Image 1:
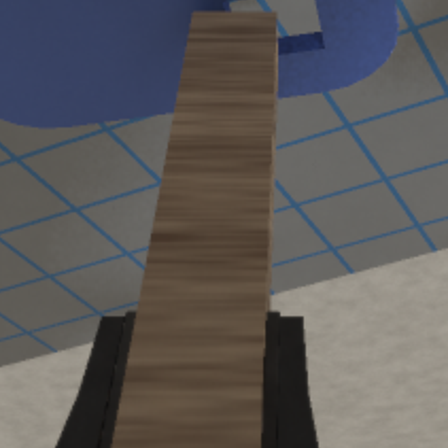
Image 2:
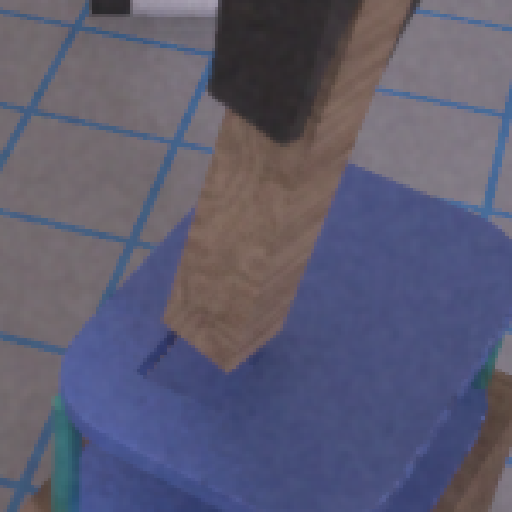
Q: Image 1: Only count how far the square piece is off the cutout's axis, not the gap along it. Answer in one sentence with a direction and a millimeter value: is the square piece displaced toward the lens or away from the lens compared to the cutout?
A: It is displaced 1.5 mm away from the lens.

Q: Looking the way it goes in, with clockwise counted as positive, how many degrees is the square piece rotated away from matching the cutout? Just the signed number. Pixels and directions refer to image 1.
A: +9

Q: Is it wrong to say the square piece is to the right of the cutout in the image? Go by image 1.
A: Yes

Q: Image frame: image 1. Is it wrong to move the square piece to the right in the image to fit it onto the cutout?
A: No

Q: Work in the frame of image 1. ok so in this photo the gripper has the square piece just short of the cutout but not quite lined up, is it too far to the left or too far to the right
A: too far to the left

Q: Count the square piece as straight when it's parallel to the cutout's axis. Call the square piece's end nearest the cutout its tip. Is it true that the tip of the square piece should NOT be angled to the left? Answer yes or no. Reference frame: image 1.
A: no

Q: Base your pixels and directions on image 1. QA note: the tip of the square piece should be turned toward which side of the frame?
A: Left

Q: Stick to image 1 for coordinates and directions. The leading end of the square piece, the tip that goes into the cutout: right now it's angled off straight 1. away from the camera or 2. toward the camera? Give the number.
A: 1

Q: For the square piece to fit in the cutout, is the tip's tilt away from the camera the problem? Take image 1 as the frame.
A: Yes

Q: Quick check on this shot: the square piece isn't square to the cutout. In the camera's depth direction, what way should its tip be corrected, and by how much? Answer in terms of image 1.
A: Toward the camera, 8°
